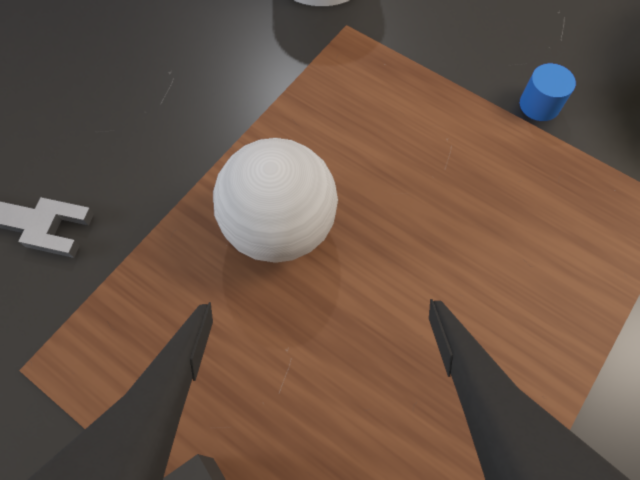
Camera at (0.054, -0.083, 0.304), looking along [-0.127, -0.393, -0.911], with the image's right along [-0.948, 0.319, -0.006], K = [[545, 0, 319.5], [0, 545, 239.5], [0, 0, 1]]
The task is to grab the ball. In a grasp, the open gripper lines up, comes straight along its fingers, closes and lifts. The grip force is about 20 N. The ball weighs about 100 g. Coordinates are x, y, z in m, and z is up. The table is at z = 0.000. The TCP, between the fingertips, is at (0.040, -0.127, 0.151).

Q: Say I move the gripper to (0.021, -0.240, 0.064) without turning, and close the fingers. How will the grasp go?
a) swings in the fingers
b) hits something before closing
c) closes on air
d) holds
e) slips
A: e

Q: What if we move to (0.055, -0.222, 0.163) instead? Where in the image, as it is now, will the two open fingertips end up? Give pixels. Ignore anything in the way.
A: (94, 57) and (282, 54)

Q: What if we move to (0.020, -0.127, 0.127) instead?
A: (281, 315) and (469, 312)

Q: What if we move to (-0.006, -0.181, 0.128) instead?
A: (306, 162) and (473, 159)
